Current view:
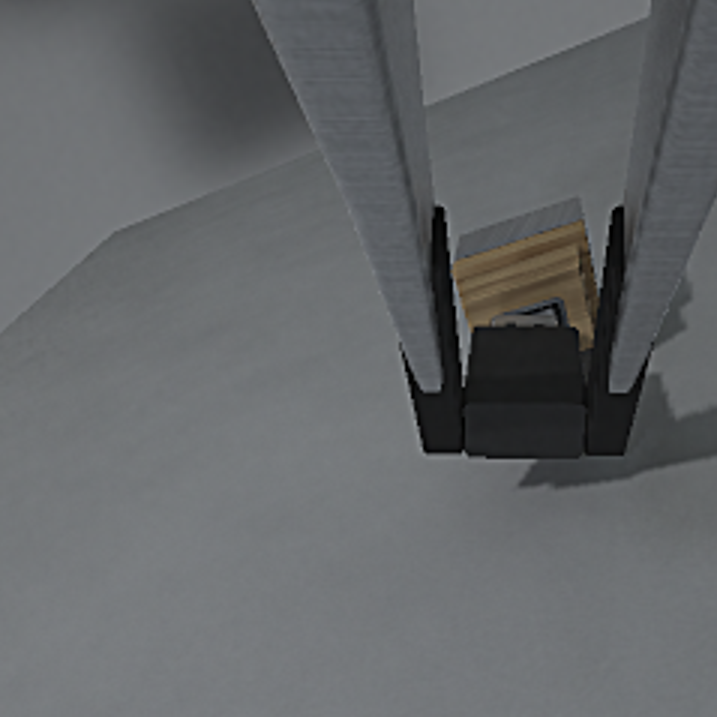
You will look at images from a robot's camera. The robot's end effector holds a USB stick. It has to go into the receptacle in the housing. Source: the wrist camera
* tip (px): [524, 326]
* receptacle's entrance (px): [529, 325]
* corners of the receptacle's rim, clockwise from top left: [494, 321], [558, 301], [565, 328], [502, 347]
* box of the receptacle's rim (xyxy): [494, 301, 565, 347]
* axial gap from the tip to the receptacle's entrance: 0.2 mm
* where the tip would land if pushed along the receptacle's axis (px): [524, 325]

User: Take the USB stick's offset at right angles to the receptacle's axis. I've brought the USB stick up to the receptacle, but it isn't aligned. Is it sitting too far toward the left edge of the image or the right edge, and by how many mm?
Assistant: The left edge, 0.9 mm

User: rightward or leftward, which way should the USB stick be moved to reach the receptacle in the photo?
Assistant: rightward

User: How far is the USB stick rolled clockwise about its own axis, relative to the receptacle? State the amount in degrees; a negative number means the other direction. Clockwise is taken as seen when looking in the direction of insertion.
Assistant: +17
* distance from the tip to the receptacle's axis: 0.9 mm
